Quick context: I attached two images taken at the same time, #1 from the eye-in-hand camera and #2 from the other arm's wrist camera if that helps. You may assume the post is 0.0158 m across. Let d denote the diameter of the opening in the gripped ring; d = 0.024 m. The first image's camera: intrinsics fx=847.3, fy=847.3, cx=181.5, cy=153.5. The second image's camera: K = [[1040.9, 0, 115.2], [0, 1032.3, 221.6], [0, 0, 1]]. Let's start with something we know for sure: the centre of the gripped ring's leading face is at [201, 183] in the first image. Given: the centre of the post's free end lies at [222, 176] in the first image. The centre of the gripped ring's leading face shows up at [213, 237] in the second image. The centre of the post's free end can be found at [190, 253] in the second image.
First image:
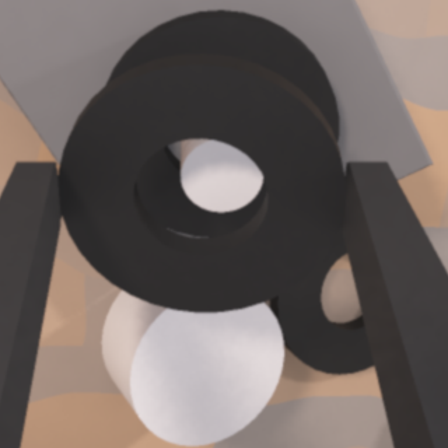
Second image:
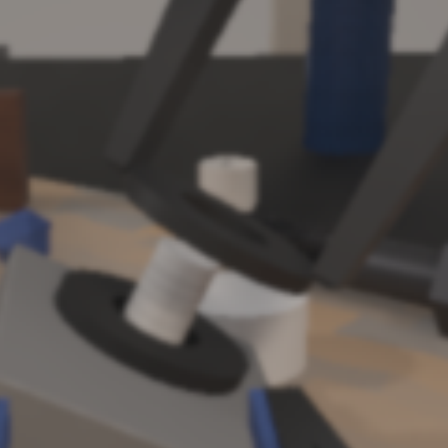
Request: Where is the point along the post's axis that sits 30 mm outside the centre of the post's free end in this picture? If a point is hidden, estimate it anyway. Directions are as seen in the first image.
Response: [230, 262]

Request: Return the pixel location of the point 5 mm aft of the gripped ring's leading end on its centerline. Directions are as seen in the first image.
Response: [200, 197]

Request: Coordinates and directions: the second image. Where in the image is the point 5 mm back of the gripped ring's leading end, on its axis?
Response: [224, 219]

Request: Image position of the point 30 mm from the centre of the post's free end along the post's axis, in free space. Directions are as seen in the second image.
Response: [245, 143]

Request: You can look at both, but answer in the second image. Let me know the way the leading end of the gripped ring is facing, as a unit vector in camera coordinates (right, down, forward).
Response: [-0.49, 0.85, 0.21]

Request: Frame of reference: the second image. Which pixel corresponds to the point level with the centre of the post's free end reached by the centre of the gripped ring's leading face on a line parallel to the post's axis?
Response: [201, 261]

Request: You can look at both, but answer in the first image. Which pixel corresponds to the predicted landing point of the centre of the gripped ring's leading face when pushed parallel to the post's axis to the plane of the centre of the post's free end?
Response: [200, 167]

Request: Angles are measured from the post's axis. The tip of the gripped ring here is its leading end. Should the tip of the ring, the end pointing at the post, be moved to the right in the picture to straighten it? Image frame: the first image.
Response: No

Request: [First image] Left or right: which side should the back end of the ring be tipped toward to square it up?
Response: Right

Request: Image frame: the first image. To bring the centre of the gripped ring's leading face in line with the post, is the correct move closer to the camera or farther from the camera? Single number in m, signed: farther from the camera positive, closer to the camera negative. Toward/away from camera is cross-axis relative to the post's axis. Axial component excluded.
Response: 0.002

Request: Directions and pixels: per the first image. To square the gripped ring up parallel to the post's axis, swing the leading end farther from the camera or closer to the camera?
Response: Farther

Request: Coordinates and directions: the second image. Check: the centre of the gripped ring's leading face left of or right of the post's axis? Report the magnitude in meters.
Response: 0.003 m right

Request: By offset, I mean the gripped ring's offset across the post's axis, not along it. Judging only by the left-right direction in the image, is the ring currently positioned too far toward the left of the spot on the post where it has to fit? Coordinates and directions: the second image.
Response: No
